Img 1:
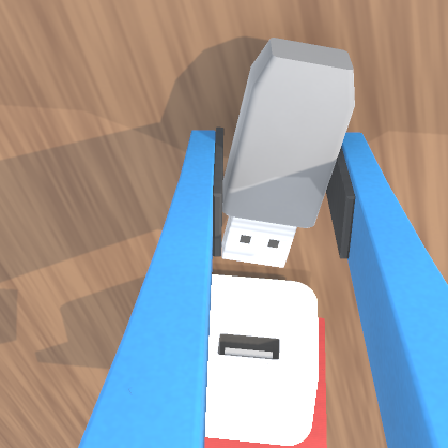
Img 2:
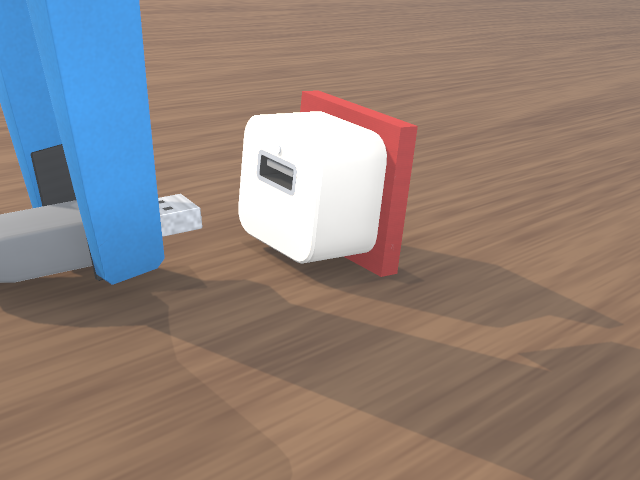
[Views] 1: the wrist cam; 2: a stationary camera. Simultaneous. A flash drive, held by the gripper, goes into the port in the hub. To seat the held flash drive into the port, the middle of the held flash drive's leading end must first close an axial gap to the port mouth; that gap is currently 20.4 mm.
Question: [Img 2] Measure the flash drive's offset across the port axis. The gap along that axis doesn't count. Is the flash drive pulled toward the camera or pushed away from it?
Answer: pushed
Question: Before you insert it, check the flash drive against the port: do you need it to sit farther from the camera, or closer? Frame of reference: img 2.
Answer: Closer
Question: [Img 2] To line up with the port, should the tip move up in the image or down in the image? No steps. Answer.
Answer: up
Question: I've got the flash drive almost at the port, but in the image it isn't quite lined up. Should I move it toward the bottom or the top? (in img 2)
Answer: top
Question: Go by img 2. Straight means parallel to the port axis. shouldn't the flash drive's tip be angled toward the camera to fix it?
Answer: no
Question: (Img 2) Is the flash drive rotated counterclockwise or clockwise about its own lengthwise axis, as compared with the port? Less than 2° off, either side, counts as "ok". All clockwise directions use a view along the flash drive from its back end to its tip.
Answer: counterclockwise
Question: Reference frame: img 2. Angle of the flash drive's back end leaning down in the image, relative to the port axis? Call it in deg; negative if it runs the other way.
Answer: 4.4
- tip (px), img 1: (252, 255)
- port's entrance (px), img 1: (248, 346)
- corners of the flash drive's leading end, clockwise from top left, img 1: (221, 242), (282, 252), (284, 268), (221, 259)
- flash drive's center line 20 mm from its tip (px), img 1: (276, 172)
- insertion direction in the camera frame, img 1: [0.02, 0.80, 0.60]
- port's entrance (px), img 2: (276, 172)
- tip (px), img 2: (192, 210)
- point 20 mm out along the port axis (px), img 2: (195, 180)
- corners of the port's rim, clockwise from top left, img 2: (261, 154), (293, 169), (291, 191), (259, 175)
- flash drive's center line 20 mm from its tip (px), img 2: (95, 229)
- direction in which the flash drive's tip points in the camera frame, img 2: [0.90, -0.20, 0.39]
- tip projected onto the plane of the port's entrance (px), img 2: (273, 200)
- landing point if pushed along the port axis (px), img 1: (251, 319)
